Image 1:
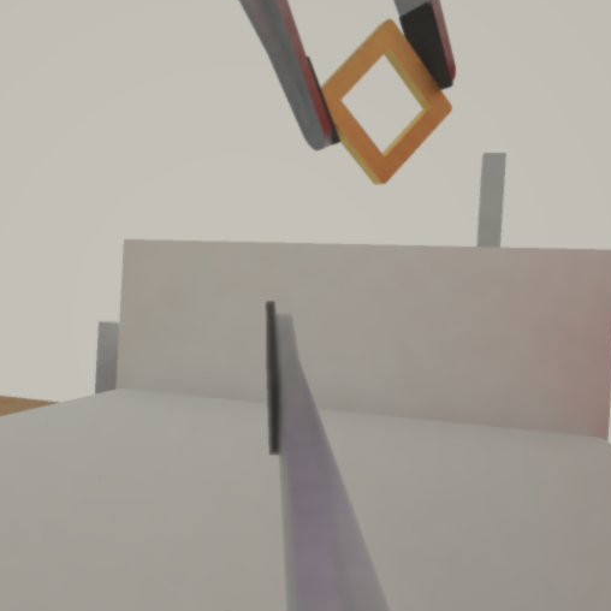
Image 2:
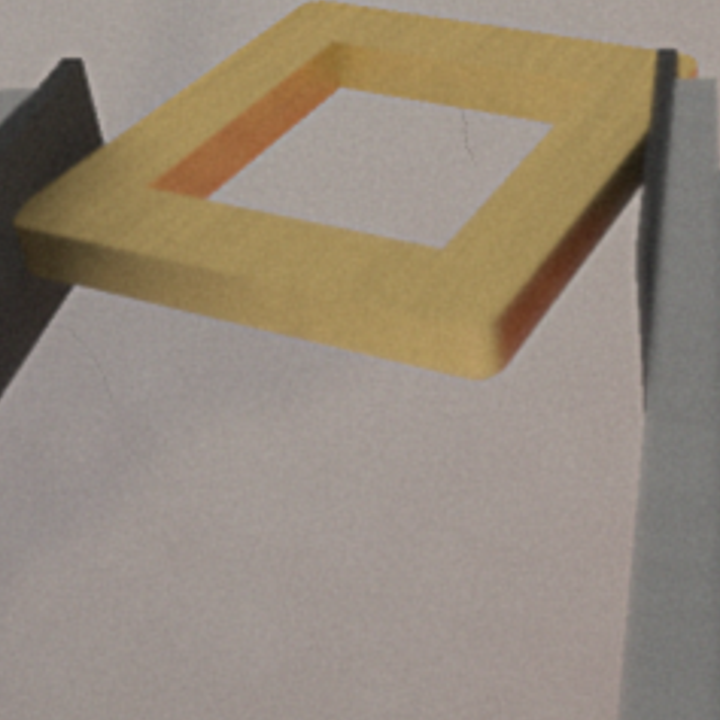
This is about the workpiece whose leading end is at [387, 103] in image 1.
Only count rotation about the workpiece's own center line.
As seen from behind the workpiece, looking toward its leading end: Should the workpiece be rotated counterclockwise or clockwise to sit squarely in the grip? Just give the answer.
Counterclockwise
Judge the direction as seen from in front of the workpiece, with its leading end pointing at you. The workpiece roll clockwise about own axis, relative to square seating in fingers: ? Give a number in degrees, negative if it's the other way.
-19
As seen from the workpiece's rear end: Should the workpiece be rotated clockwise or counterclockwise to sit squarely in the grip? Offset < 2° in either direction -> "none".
Counterclockwise
